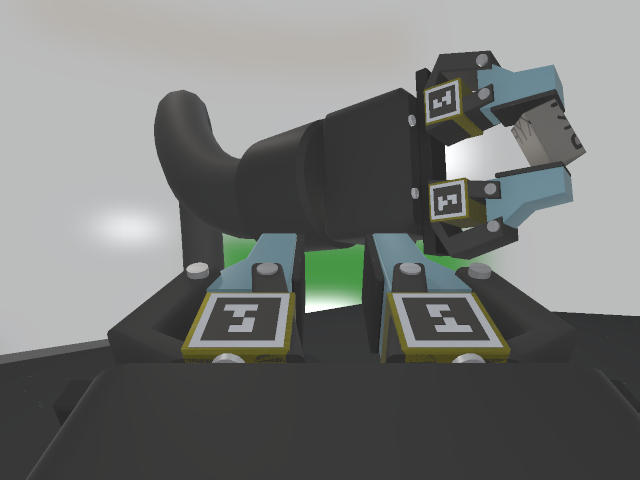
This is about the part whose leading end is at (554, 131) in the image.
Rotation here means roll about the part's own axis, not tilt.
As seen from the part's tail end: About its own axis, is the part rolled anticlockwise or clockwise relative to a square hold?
Clockwise

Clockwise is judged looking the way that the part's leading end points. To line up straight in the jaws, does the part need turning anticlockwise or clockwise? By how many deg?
22.7° anticlockwise
